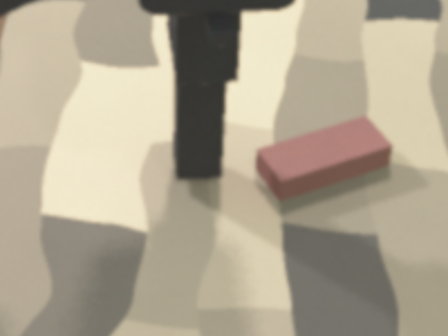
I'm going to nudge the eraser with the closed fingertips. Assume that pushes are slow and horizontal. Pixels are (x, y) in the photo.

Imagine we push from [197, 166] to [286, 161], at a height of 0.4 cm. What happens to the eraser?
It slides along with almost no turn.
